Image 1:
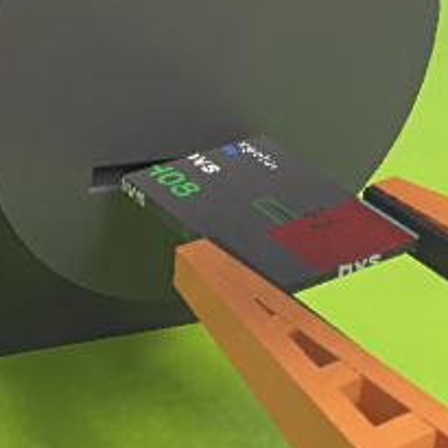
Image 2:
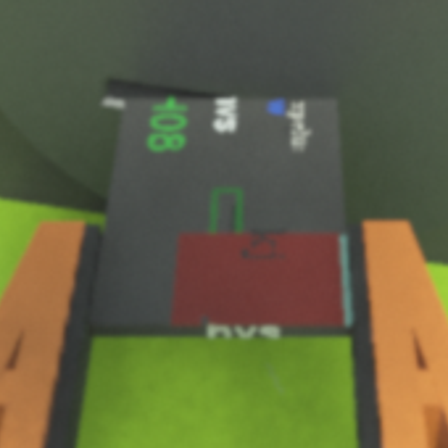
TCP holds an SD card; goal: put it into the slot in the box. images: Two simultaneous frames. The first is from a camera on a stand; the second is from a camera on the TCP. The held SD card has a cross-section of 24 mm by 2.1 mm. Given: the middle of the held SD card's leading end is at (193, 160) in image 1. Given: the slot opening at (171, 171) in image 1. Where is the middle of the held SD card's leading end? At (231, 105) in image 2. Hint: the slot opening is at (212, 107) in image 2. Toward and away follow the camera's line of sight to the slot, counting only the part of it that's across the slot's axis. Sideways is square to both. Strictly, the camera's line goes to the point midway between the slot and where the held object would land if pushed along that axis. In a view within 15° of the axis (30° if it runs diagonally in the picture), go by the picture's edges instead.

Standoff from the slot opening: 1.9 mm

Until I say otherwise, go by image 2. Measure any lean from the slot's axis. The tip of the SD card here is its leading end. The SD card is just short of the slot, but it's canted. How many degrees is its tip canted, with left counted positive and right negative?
+4.2°
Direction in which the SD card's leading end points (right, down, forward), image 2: [0.00, -0.60, 0.80]

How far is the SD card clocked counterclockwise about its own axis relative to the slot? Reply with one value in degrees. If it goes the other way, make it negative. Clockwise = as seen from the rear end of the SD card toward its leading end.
7.9

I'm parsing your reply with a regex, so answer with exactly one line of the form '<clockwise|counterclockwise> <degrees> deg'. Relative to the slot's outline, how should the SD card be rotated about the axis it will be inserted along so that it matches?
clockwise 7.9 deg

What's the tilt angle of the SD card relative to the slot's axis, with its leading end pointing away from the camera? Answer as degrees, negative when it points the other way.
-1.0

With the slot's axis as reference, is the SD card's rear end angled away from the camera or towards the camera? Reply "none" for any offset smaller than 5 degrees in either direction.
none

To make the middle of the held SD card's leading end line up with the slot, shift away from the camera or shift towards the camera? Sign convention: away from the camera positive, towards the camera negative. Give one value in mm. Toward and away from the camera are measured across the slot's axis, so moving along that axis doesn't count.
2.3
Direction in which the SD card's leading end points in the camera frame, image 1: [-0.53, -0.42, 0.74]
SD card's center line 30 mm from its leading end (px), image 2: (221, 314)
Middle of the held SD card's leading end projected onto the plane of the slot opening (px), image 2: (232, 95)
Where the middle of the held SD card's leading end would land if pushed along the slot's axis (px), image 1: (186, 155)
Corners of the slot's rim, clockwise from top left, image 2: (106, 81), (320, 113), (316, 133), (105, 101)
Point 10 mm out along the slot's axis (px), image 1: (209, 201)
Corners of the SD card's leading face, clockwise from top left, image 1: (121, 175), (261, 134), (260, 146), (121, 188)
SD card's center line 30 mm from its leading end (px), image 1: (335, 261)

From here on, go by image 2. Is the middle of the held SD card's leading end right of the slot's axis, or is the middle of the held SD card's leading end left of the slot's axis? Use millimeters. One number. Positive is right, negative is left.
2.1
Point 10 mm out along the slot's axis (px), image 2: (201, 164)
